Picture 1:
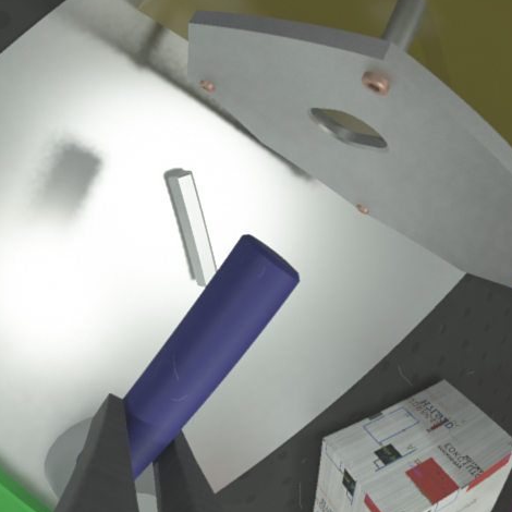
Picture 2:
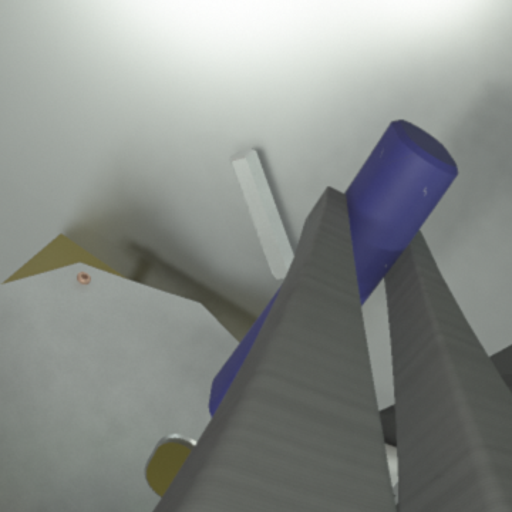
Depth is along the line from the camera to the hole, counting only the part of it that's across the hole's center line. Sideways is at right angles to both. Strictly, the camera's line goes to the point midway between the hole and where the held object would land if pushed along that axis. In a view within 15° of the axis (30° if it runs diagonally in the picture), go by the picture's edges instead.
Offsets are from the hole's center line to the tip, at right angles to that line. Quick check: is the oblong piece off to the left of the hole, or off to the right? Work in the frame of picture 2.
It's off to the right.

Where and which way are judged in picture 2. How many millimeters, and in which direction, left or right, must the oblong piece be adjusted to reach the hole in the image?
1 mm, left

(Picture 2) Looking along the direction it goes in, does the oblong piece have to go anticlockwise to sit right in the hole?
No

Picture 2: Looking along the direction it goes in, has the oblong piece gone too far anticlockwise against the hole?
Yes

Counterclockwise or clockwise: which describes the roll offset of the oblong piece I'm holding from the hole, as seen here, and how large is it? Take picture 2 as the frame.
Counterclockwise, 11.2°.

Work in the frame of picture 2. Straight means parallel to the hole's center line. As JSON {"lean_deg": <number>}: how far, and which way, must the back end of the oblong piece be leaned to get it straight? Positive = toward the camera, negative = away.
{"lean_deg": 5.6}

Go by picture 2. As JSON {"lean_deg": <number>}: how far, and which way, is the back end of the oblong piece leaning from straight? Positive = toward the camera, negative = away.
{"lean_deg": -5.6}
